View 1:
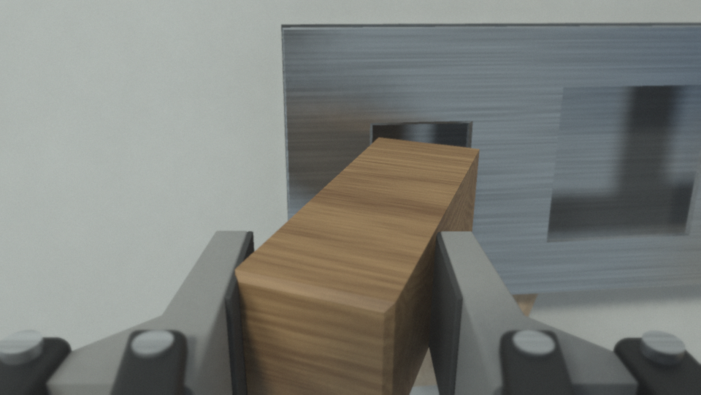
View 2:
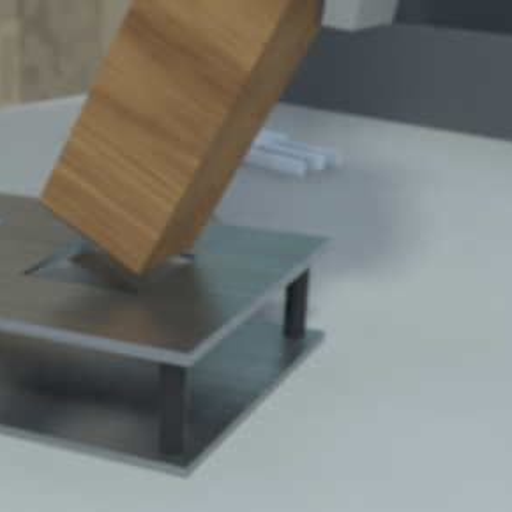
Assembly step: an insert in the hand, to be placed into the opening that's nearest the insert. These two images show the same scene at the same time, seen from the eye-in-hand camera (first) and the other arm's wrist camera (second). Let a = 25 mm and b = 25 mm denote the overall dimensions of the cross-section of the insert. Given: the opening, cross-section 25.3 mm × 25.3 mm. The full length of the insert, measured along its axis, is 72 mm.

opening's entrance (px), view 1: [420, 172]
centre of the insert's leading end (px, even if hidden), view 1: [426, 189]
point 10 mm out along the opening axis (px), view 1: [429, 183]
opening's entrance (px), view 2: [110, 264]
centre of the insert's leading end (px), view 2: [114, 230]
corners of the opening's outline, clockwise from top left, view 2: [24, 273], [86, 239], [192, 255], [137, 292]
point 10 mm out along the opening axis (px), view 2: [109, 215]
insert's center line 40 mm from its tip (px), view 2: [211, 48]
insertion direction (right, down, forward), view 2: [0.01, 0.87, 0.50]
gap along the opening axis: 6.3 mm
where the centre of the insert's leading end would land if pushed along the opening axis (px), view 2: [115, 260]
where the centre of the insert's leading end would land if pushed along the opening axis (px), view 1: [420, 181]
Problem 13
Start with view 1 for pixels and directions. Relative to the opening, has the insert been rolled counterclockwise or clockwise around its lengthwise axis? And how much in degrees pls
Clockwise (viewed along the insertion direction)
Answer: clockwise, 1°
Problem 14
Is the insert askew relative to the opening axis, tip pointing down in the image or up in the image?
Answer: up
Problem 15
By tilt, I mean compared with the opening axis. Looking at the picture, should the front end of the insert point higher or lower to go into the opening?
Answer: lower
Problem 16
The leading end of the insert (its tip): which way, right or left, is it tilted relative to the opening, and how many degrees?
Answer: Right, 27°
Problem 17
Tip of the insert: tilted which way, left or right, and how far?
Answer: 27° to the right
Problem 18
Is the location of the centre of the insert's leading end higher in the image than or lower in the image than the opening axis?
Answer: lower
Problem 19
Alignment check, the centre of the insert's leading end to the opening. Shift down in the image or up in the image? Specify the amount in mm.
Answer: up, 2.6 mm
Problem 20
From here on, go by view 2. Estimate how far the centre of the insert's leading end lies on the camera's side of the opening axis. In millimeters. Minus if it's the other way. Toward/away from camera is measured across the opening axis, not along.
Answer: -2.4
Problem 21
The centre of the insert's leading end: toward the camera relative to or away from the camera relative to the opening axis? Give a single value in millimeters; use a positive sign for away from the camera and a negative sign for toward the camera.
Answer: 2.4
